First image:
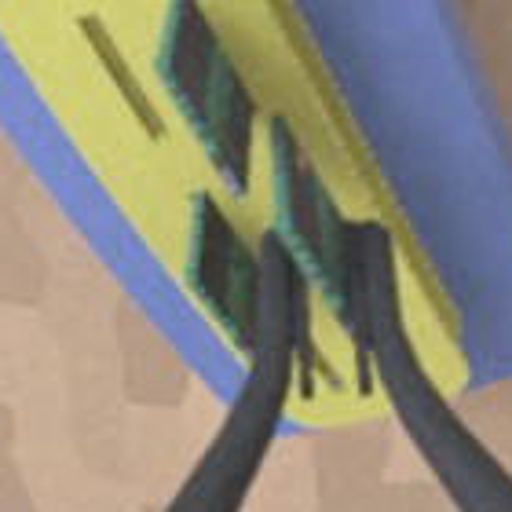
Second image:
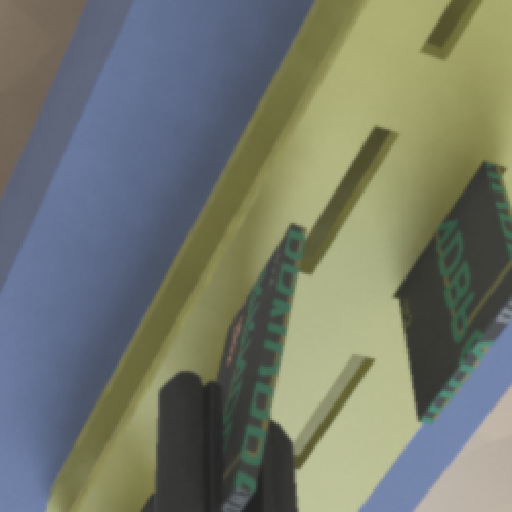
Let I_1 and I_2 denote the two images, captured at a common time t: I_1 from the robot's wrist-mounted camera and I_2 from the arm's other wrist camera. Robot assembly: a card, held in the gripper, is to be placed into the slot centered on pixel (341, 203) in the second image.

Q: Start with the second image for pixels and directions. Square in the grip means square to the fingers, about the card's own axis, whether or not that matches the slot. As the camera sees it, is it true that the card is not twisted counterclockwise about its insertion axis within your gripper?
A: No
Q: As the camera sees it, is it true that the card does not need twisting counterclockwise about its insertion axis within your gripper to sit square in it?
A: Yes
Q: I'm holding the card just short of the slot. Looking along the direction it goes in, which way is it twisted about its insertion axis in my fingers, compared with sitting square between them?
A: Counterclockwise
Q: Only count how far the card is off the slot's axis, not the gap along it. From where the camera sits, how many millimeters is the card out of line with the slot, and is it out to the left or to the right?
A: 10 mm, to the left
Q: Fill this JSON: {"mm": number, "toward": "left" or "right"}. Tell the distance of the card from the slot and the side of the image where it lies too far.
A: {"mm": 10, "toward": "left"}
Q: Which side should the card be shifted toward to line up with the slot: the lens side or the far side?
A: the lens side
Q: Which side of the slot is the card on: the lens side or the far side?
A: the far side
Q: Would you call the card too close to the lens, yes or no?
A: No
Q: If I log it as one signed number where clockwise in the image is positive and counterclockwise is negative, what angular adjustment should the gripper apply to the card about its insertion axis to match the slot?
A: 4°
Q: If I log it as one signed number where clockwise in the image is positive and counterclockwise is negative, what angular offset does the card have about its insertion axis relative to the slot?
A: -4°
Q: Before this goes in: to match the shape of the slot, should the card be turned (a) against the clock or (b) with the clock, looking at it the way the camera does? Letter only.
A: b
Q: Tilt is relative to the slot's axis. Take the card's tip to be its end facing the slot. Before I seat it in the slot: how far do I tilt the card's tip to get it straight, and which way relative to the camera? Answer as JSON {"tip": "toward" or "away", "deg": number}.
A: {"tip": "away", "deg": 6}
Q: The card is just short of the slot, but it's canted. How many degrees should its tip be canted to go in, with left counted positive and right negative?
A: +12°
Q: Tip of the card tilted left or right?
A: Right
